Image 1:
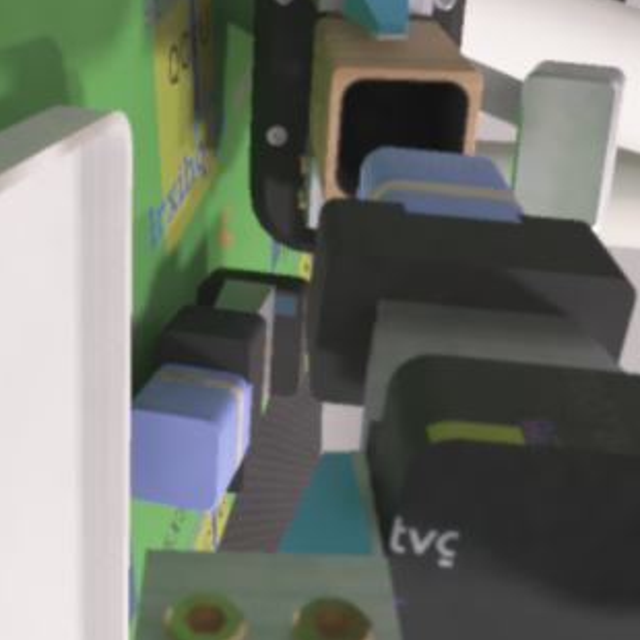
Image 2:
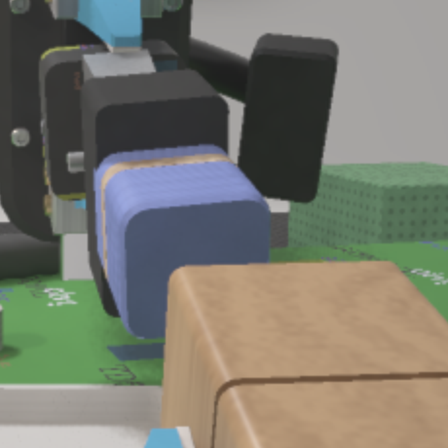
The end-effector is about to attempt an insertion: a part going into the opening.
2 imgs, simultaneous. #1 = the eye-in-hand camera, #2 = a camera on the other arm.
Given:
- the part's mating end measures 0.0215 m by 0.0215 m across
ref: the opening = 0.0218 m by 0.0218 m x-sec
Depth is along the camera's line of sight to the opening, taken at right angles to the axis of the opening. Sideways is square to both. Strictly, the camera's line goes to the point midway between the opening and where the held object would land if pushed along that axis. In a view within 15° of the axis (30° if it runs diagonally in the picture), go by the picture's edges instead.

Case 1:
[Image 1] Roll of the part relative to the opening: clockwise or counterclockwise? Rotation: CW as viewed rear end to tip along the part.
clockwise
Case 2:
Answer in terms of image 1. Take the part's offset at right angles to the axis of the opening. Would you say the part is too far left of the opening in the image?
Yes
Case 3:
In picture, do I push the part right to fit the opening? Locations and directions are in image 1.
Yes
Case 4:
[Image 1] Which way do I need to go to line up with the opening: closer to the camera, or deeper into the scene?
Closer to the camera.
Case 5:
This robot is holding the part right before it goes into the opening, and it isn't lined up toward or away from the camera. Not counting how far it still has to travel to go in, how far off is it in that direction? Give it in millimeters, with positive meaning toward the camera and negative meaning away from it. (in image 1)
-3.8 mm
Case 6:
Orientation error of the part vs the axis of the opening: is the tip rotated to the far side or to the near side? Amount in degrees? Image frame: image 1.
near side, 1°
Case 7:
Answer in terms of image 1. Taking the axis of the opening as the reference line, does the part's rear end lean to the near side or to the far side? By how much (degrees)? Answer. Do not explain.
far side, 1°
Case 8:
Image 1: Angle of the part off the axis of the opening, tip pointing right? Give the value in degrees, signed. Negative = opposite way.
+1
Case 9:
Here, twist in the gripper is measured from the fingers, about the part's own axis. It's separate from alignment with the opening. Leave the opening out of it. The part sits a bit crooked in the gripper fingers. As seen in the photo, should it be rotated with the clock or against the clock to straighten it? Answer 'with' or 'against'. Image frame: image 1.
against
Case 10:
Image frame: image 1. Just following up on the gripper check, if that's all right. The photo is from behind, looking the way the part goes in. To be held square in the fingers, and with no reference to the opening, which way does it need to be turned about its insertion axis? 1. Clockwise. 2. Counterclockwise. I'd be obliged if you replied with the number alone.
2
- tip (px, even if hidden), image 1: (422, 212)
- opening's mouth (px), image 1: (401, 140)
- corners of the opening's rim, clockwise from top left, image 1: (344, 79), (468, 83), (455, 199), (336, 195)
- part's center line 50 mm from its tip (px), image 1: (486, 390)
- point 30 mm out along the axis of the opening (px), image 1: (429, 201)
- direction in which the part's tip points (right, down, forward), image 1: [0.03, -0.38, 0.92]
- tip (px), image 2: (197, 271)
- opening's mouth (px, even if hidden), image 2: (274, 363)
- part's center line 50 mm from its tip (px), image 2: (133, 156)
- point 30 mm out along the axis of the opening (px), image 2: (216, 254)
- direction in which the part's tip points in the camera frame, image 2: [0.09, 0.38, -0.92]
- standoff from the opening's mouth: 24.2 mm
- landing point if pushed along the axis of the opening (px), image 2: (240, 361)
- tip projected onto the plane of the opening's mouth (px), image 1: (400, 162)
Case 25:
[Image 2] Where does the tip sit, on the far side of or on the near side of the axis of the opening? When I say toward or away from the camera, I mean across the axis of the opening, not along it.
near side
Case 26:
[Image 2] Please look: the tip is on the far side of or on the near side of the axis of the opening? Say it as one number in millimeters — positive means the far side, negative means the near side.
-2.2
